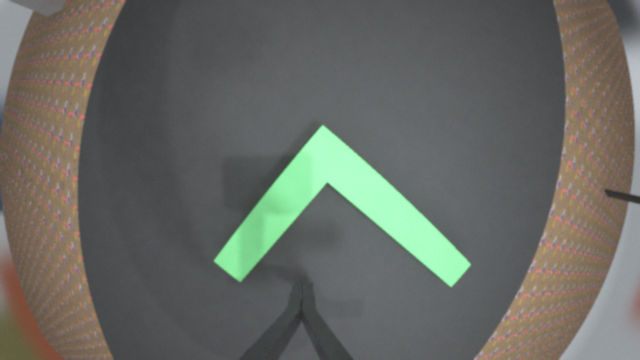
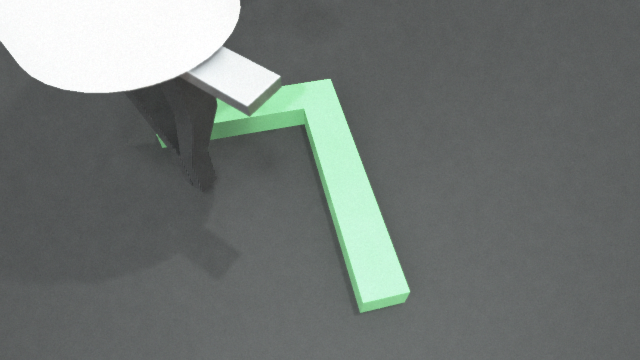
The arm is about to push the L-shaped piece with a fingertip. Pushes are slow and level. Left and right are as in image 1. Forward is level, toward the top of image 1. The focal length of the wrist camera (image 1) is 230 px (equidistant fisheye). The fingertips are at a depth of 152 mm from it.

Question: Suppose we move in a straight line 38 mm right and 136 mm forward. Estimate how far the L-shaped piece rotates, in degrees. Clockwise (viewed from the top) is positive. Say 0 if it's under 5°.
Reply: 32
